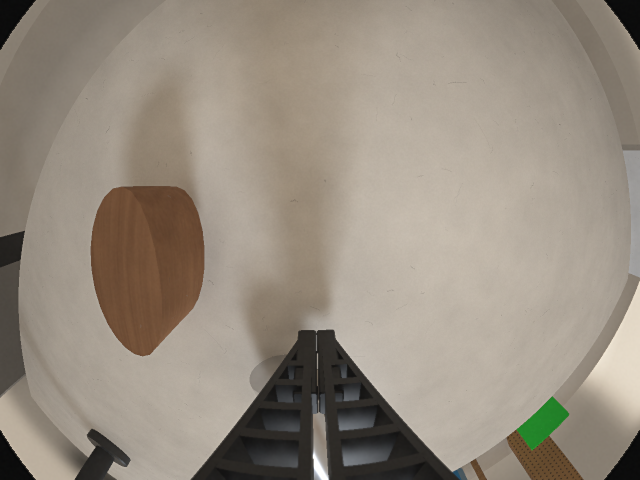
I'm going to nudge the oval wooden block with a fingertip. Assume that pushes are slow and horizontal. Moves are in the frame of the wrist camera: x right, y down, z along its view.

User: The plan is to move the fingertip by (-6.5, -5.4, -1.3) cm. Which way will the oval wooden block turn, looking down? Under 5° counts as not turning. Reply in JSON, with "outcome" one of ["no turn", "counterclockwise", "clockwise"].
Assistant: {"outcome": "counterclockwise"}

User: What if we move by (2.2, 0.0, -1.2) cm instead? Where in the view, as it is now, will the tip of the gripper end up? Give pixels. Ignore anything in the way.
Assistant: (368, 351)

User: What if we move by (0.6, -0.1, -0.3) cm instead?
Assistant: (329, 340)
